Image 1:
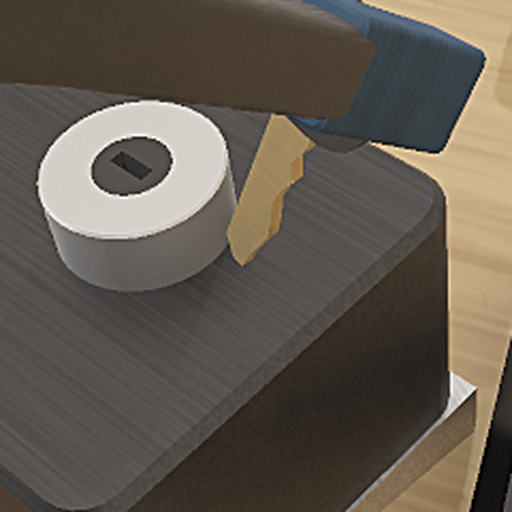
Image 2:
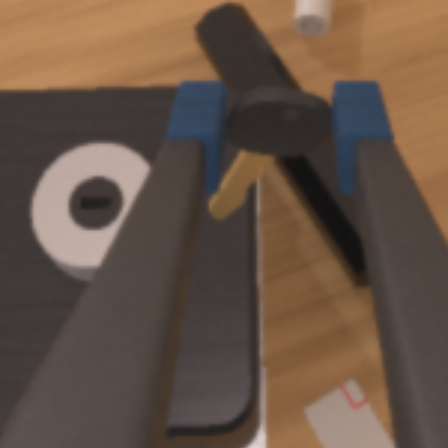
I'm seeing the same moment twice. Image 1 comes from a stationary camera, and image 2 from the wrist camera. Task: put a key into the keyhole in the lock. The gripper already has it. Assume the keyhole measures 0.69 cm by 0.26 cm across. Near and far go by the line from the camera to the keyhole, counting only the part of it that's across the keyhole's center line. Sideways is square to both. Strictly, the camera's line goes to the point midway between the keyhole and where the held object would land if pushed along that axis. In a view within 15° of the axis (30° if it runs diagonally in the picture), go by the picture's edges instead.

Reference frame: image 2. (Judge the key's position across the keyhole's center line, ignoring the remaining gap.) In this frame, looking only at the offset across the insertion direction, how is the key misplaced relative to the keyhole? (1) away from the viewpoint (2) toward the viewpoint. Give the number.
2

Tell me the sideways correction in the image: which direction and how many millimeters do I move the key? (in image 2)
Left, 24 mm

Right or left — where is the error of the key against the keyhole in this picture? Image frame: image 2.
Right

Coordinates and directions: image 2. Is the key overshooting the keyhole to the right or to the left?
right

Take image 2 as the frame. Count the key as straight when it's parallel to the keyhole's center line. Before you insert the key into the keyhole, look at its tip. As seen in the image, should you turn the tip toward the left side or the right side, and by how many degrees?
The right side, 22 degrees

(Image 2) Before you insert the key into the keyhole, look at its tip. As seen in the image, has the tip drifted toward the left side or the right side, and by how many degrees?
The left side, 22 degrees

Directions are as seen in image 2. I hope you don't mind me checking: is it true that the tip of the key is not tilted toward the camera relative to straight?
No

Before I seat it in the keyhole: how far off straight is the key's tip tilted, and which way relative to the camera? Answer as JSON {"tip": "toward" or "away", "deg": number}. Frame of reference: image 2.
{"tip": "toward", "deg": 2}
